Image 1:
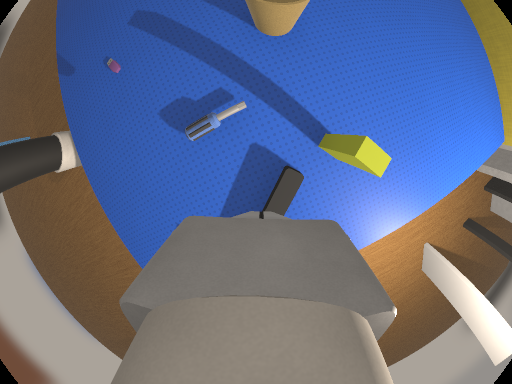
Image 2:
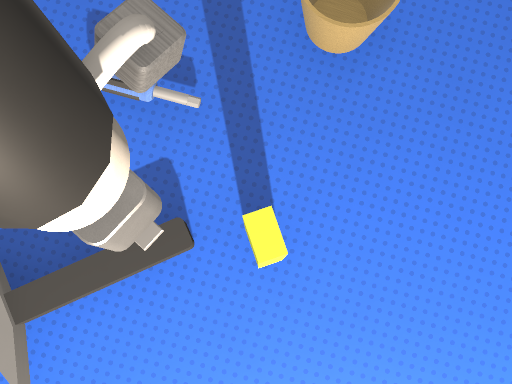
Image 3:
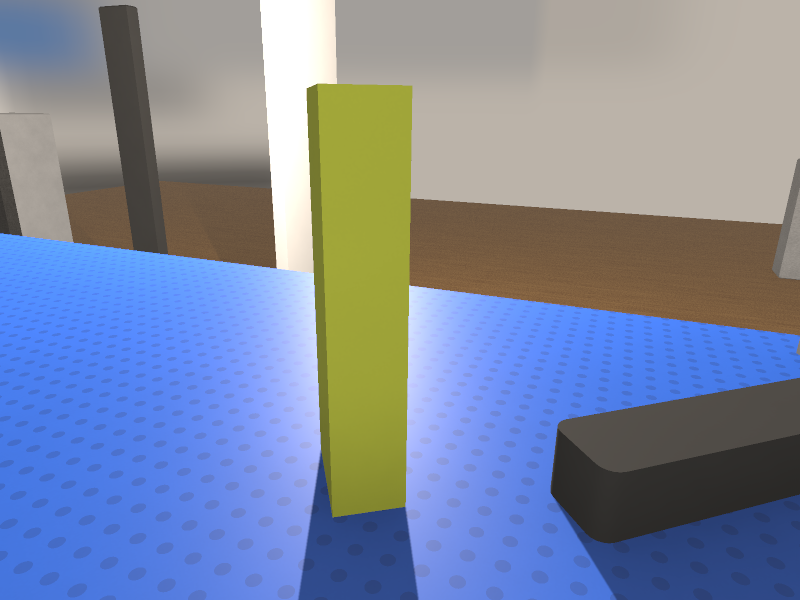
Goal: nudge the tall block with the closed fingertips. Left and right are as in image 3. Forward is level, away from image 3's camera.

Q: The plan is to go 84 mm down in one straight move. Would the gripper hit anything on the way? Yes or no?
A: No
